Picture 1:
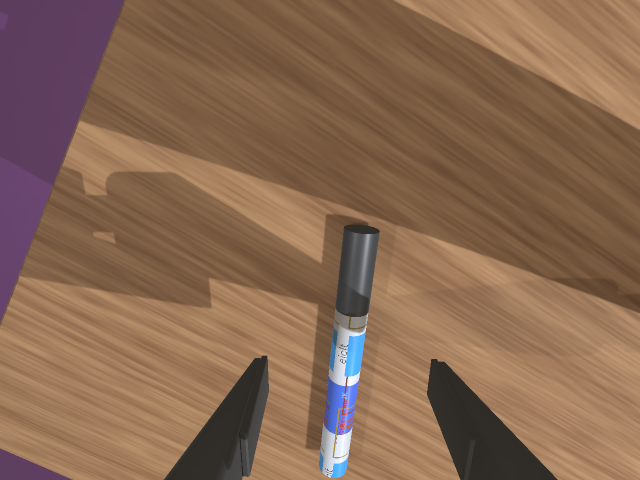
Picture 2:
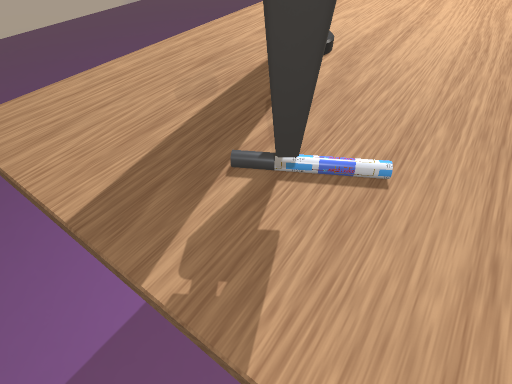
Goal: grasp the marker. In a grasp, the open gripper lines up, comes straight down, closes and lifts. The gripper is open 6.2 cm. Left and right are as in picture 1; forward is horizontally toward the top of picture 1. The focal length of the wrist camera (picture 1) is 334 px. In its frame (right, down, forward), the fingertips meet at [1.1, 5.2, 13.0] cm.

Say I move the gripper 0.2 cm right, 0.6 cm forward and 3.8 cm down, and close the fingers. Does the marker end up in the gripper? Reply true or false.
true
